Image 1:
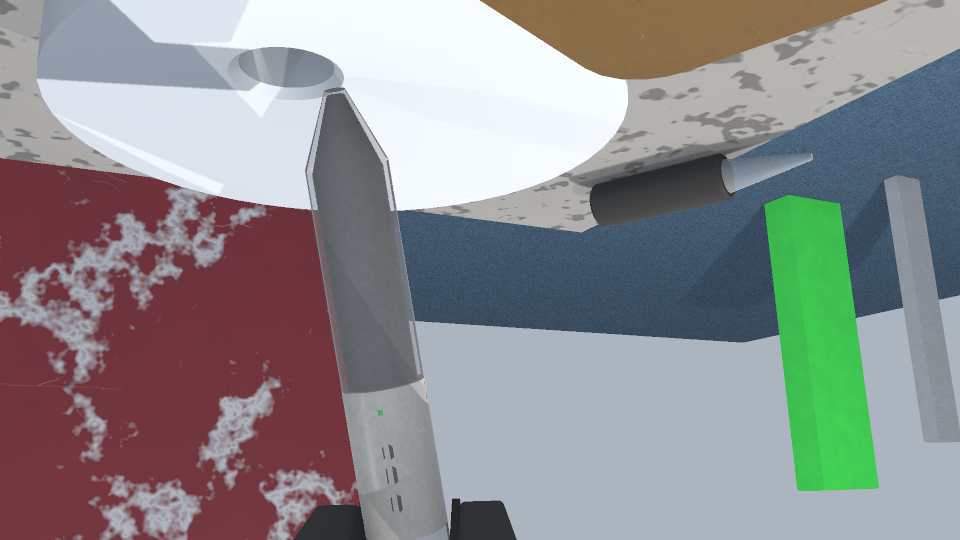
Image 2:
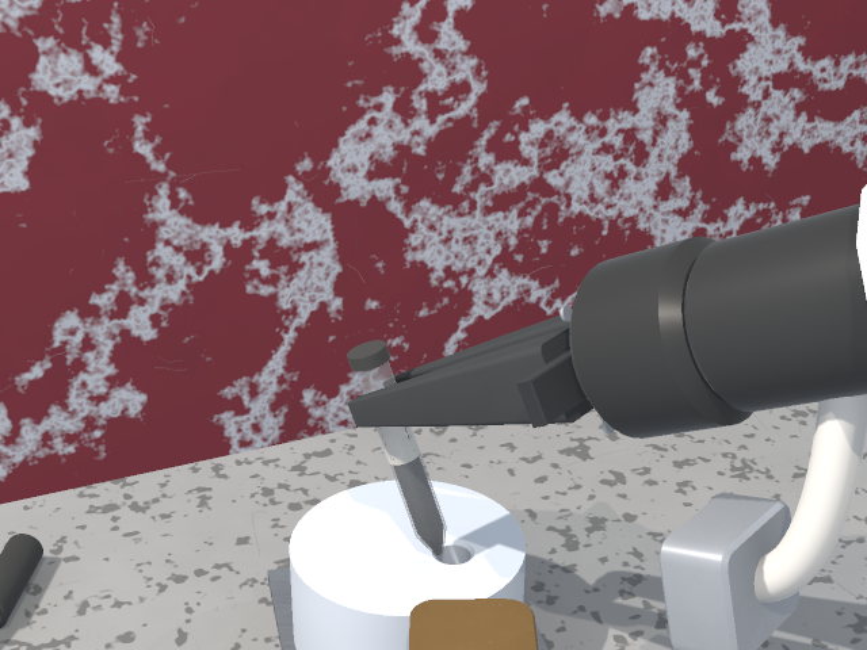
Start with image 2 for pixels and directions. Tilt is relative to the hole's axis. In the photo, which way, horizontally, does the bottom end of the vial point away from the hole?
Right

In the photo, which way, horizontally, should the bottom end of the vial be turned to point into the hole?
Left

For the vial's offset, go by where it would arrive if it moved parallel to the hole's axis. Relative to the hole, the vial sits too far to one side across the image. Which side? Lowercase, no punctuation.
left

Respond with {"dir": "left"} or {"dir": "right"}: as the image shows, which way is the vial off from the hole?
{"dir": "left"}

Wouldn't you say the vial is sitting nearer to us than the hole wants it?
Yes

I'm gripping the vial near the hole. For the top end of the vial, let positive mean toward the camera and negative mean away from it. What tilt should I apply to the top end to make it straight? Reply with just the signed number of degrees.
4
